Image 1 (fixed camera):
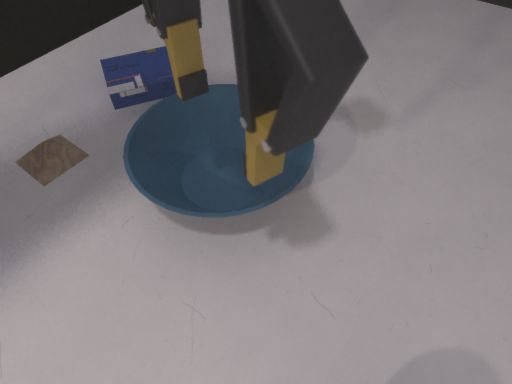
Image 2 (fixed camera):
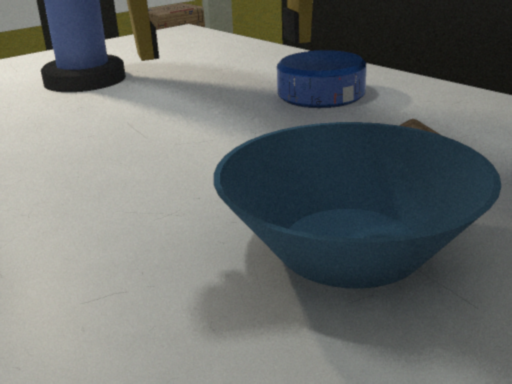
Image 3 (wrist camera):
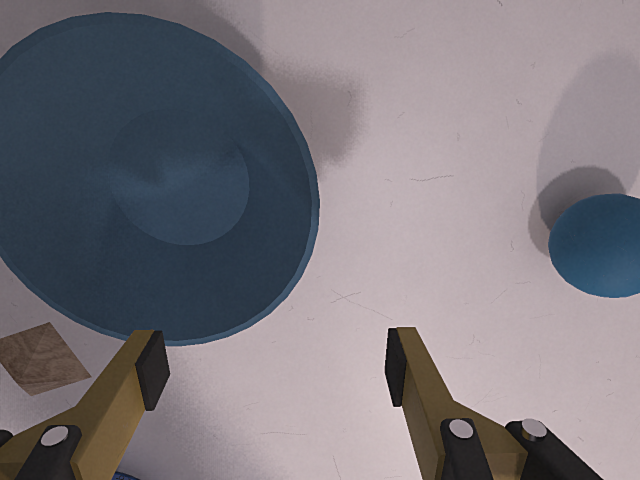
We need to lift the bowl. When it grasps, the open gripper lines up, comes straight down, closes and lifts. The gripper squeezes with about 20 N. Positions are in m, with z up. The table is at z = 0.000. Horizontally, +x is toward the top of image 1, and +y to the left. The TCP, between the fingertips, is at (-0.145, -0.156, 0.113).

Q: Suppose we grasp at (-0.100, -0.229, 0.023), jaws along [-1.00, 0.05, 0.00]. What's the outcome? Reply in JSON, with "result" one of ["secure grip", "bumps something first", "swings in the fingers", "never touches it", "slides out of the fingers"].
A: {"result": "never touches it"}
